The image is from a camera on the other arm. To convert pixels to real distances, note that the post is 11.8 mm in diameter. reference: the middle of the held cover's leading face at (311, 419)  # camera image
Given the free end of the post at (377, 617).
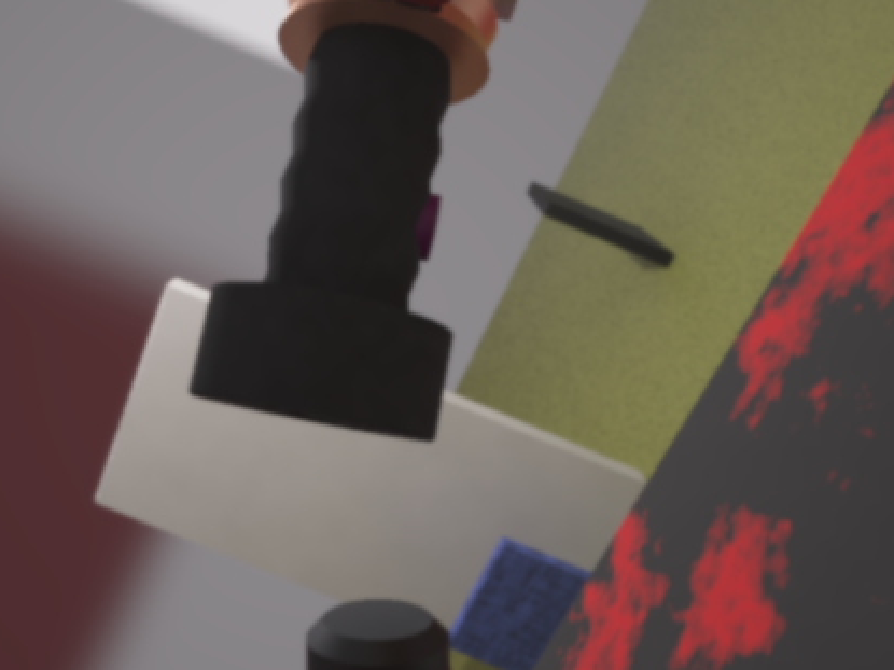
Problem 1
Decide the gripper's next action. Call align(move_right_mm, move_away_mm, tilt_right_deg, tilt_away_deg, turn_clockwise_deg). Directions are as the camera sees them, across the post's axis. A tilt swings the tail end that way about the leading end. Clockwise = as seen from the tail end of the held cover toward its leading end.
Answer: align(5.2, -5.7, -12, -9, 0)
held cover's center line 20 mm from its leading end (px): (353, 205)
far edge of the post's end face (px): (374, 598)
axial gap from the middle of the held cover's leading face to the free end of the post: 15.7 mm
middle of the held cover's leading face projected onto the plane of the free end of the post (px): (315, 595)
